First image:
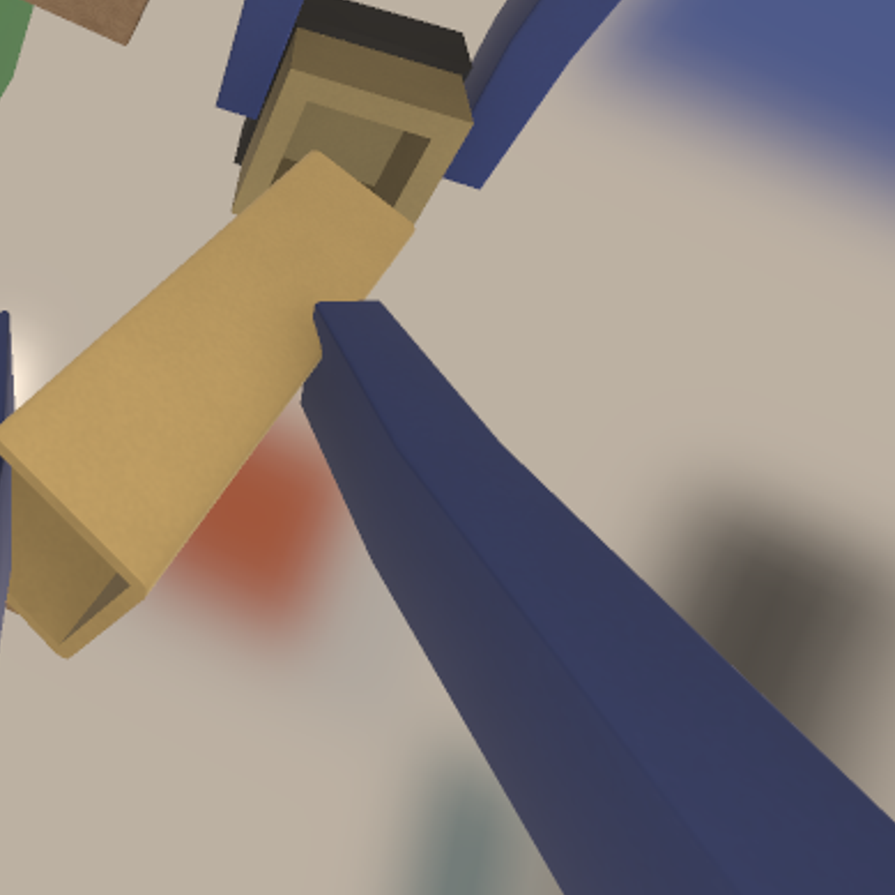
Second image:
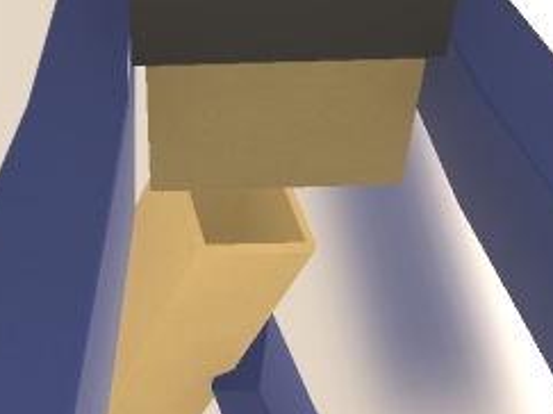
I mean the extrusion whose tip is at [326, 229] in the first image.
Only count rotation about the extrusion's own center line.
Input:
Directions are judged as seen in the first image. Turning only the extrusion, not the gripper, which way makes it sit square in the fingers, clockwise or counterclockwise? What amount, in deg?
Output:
counterclockwise, 28.7°
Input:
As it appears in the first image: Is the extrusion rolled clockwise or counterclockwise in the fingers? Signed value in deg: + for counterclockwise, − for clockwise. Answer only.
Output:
-28.7
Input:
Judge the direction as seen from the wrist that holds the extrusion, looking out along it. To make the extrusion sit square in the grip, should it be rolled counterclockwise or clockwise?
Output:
counterclockwise
